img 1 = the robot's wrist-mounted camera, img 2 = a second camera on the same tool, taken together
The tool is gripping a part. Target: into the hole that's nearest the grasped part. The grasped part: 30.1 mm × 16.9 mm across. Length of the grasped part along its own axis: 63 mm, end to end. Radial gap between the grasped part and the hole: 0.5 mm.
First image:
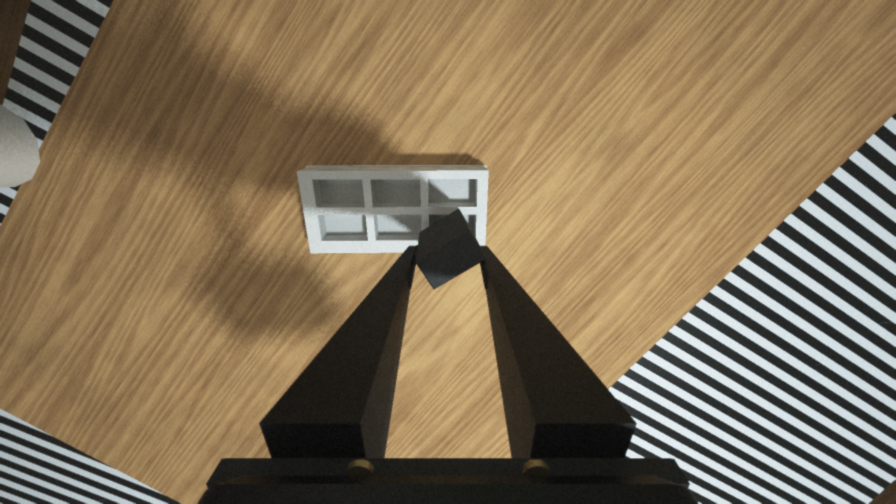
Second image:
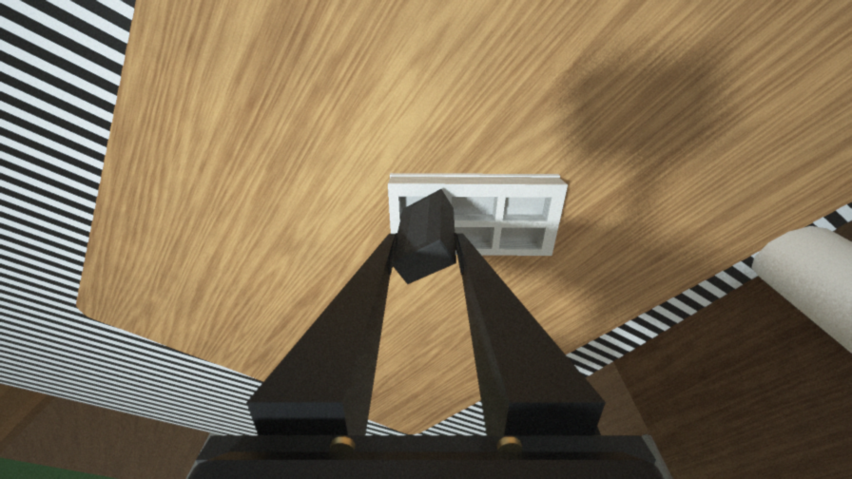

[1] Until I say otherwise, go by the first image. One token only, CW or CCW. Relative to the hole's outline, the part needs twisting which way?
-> CW

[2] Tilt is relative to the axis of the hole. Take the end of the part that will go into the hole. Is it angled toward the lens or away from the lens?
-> Away from the lens

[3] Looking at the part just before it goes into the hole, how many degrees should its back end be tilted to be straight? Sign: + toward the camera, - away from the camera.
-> -4.6°

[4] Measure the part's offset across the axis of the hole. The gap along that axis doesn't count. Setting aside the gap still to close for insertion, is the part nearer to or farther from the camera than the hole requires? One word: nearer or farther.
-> farther

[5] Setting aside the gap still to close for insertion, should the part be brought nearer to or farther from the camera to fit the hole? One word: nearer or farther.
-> nearer

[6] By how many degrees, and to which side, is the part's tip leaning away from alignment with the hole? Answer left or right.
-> 2.0 degrees, left

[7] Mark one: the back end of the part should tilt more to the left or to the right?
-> left

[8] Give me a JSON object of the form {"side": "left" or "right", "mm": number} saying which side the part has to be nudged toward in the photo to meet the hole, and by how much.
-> {"side": "right", "mm": 4.7}

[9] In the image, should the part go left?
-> No

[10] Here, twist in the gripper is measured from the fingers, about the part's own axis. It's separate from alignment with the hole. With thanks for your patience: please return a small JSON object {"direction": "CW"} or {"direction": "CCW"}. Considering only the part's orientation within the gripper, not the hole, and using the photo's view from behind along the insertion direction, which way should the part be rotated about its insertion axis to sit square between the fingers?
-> {"direction": "CW"}
